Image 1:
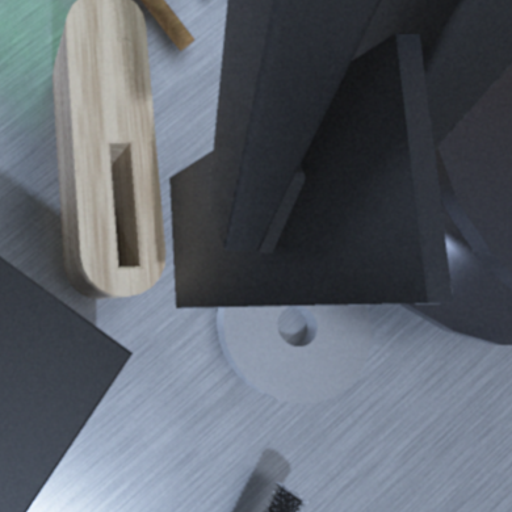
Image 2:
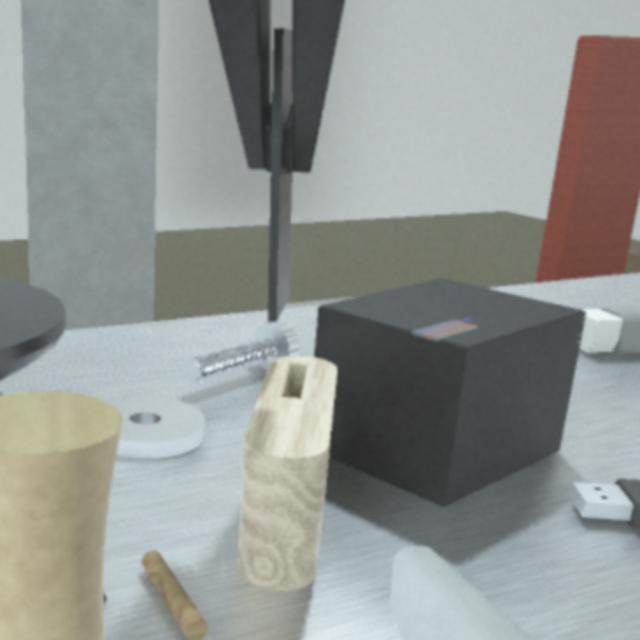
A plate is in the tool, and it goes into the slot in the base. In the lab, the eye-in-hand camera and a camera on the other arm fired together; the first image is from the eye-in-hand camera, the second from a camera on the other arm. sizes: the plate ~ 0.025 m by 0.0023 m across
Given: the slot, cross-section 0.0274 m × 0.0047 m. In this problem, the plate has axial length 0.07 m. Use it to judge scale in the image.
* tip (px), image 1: [178, 242]
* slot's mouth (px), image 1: [124, 203]
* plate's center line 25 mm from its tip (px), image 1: [229, 225]
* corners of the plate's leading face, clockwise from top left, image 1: [169, 178], [180, 178], [187, 308], [175, 308]
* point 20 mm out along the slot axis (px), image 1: [146, 186]
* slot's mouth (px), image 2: [295, 379]
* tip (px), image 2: [278, 310]
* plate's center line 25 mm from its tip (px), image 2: [281, 216]
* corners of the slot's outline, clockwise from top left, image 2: [290, 362], [307, 363], [300, 398], [281, 396]
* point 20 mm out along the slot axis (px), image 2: [301, 305]
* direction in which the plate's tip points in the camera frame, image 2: [0.02, 0.94, 0.35]
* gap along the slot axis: 15.3 mm
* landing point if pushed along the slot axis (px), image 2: [274, 365]
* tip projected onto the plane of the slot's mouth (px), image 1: [158, 249]
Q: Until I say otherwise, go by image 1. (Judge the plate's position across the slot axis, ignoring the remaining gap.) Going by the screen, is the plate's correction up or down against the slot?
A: The correction is up on the screen.
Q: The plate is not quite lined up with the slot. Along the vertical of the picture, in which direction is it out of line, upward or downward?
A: Downward
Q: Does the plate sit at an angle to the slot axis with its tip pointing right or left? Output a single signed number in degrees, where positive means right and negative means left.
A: -2
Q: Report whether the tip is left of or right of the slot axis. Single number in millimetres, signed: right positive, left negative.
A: 6.8
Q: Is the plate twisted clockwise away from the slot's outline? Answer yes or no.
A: Yes
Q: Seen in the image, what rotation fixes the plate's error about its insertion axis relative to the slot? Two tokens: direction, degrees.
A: anticlockwise 2
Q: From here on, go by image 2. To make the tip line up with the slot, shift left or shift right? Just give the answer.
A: right
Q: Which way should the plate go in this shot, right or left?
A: It should go right.
